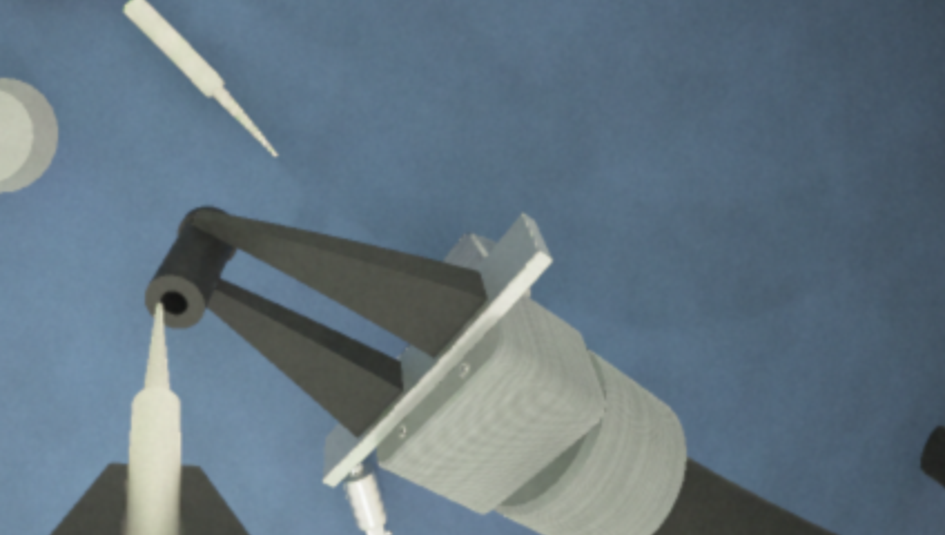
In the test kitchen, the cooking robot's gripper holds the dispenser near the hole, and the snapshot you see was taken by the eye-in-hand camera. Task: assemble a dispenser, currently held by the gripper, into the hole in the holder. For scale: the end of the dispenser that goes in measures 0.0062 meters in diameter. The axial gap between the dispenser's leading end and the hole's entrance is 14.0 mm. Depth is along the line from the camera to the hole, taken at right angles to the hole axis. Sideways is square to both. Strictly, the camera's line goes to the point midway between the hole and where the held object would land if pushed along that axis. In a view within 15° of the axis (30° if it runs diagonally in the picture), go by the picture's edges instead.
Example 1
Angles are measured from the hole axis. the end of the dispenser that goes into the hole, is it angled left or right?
left
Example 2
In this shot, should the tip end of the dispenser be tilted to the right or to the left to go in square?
It should be tilted to the right.
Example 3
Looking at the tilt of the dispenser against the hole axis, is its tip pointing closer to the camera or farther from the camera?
Farther
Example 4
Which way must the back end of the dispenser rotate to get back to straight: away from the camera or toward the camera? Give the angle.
Away from the camera, 7°
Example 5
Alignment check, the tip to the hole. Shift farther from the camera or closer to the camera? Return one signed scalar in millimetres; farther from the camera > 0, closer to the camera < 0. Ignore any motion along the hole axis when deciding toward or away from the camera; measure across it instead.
+7.1
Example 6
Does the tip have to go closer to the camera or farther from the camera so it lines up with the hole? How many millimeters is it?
7.1 mm farther
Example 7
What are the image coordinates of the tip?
x=159, y=305
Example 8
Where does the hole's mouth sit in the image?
x=174, y=302
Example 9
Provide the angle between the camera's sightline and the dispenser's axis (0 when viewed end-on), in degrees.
32
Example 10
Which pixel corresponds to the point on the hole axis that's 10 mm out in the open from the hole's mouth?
x=164, y=321
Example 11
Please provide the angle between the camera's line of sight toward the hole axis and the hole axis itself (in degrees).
36
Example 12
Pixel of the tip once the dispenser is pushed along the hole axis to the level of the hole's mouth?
x=173, y=279
